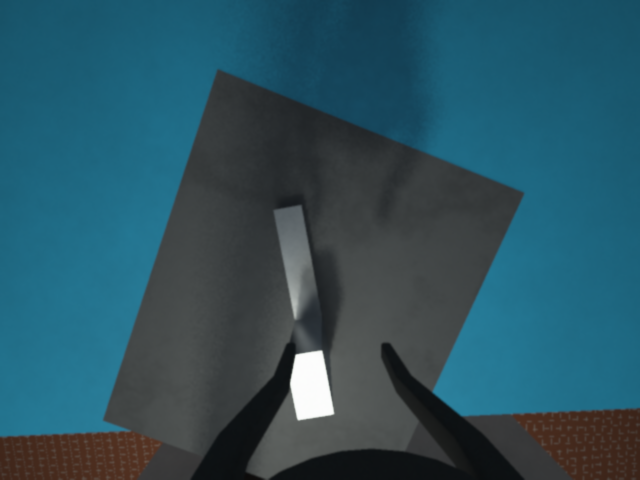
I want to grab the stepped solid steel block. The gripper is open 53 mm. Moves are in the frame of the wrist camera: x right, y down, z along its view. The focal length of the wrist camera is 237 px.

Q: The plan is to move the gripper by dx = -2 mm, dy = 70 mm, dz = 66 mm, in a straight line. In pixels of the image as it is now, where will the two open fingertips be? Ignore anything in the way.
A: [300, 393] and [359, 393]

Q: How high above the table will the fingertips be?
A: 35 mm

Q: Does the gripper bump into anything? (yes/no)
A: yes

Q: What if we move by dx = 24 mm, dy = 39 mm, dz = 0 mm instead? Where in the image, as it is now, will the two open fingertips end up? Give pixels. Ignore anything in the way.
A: [333, 413] and [419, 413]

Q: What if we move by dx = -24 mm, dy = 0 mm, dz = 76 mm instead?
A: [278, 313] and [334, 313]

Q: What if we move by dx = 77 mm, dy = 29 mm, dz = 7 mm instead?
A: [414, 389] and [496, 389]

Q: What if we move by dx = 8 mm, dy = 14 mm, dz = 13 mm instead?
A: [309, 362] and [387, 362]

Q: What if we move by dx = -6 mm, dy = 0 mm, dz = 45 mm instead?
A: [294, 324] and [359, 324]

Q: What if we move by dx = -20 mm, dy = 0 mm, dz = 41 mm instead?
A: [275, 327] and [342, 326]

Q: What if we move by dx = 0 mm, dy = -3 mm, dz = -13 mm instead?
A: [293, 356] and [386, 356]

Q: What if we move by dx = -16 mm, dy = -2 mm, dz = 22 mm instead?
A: [276, 333] and [350, 333]
